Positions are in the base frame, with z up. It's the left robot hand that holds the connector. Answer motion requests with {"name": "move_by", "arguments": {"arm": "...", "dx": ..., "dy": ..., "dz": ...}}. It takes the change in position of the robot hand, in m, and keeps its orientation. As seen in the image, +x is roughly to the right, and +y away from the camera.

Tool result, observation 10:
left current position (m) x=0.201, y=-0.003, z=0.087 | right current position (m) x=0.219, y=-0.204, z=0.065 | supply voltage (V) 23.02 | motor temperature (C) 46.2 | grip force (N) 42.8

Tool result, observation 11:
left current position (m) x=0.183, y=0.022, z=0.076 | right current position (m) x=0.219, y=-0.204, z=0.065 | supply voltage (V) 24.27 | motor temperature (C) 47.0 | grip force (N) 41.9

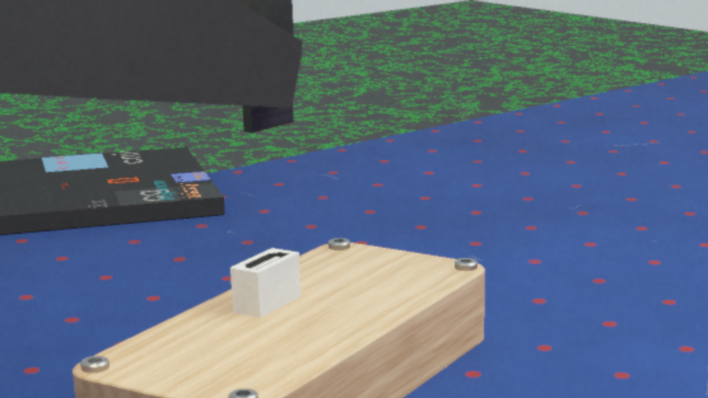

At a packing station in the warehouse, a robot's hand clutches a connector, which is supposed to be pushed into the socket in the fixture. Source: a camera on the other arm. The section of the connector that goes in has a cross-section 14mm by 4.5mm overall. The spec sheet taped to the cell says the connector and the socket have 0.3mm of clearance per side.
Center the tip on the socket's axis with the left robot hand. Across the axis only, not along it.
{"name": "move_by", "arguments": {"arm": "left", "dx": -0.002, "dy": 0.001, "dz": 0.000}}
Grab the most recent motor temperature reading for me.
47.0 C
